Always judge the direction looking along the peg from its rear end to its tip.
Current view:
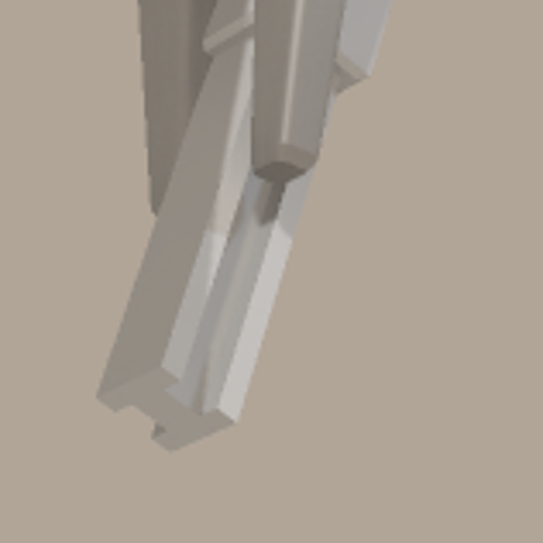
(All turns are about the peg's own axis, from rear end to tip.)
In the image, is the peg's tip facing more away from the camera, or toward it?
Toward
